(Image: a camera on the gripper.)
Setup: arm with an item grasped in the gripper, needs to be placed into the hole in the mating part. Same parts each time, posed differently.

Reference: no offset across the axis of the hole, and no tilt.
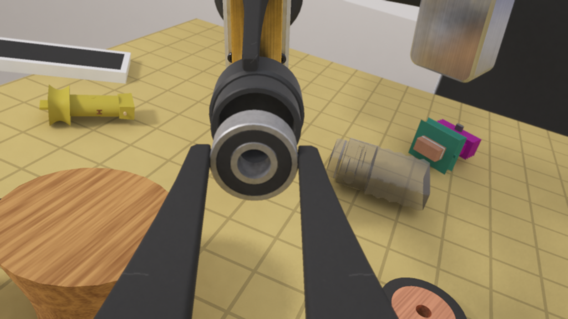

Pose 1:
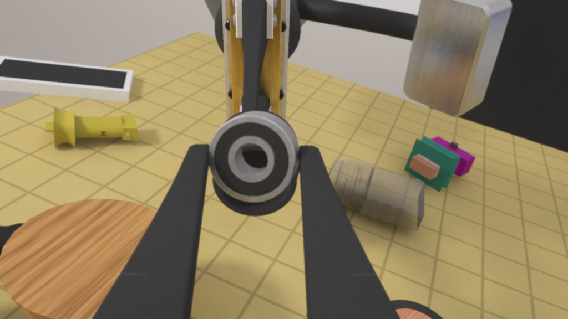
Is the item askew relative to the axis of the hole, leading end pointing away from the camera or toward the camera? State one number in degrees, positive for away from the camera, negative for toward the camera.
15

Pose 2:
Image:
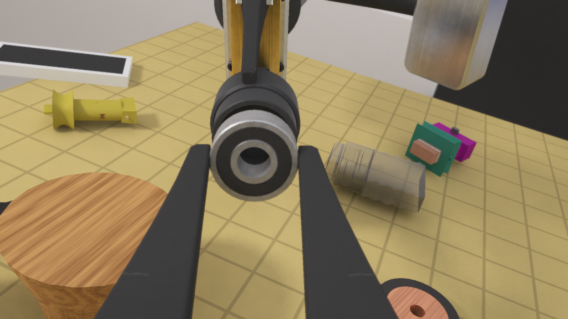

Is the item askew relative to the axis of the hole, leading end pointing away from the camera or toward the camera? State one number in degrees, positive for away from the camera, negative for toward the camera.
6

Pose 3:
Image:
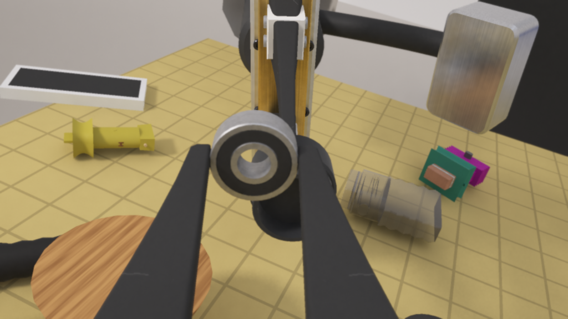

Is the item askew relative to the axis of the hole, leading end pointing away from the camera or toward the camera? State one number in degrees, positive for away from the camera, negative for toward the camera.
0

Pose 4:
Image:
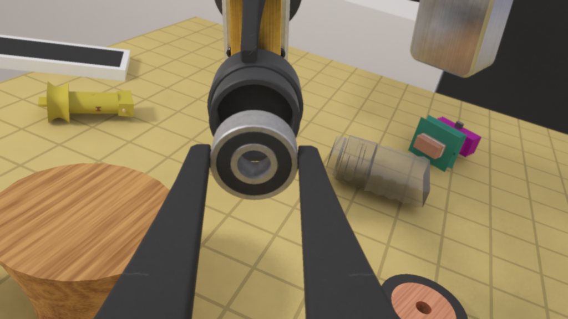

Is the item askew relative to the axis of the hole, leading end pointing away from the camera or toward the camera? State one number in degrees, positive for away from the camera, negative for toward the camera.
-3

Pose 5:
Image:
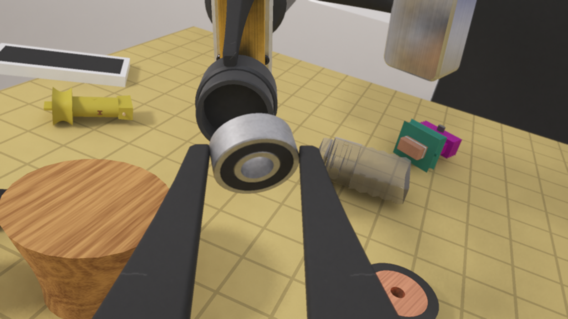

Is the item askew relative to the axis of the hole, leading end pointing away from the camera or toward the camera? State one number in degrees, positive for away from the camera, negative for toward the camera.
-21

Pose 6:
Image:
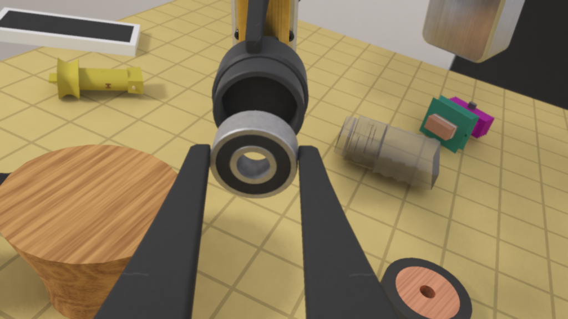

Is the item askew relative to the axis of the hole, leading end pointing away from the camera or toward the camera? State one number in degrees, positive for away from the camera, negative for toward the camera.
-5

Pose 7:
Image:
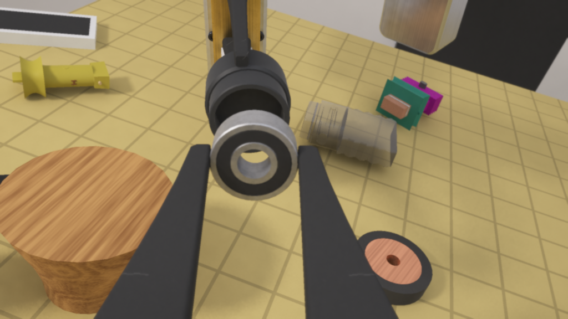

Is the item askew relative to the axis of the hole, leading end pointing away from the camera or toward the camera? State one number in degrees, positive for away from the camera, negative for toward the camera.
7
